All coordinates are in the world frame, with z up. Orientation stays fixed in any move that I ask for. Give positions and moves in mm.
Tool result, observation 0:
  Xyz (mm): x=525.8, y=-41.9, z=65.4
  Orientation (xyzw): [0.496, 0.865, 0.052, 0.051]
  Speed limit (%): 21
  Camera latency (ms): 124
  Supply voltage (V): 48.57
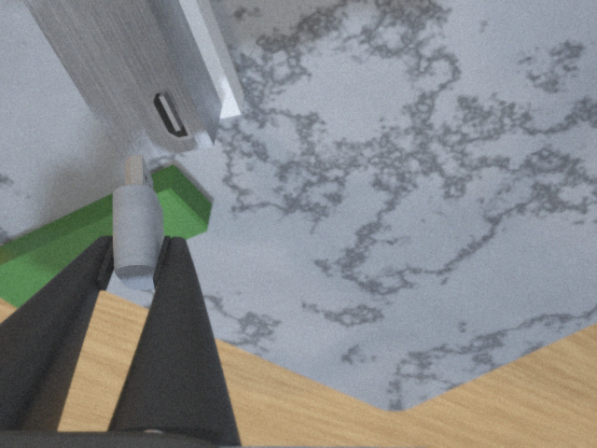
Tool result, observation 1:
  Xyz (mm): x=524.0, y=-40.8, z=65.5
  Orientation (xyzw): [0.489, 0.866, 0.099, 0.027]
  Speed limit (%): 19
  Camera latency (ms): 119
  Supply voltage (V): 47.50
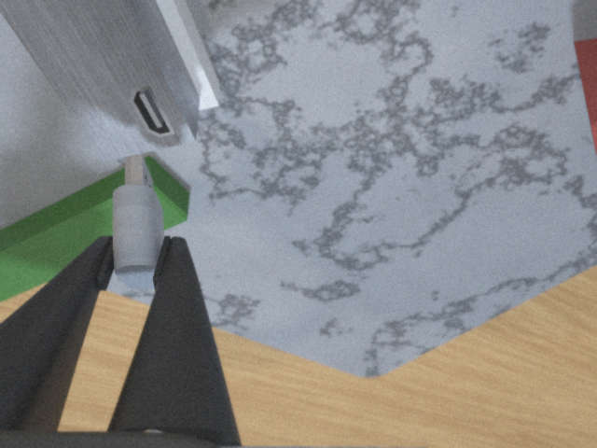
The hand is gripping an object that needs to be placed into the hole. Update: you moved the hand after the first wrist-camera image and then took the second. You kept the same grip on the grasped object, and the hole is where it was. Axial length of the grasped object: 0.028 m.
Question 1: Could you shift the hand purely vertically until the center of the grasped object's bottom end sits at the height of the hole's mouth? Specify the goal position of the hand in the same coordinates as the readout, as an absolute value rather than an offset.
x=524.0, y=-40.8, z=47.7
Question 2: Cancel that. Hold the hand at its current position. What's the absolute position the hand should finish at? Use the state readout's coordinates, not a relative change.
x=524.0, y=-40.8, z=65.5
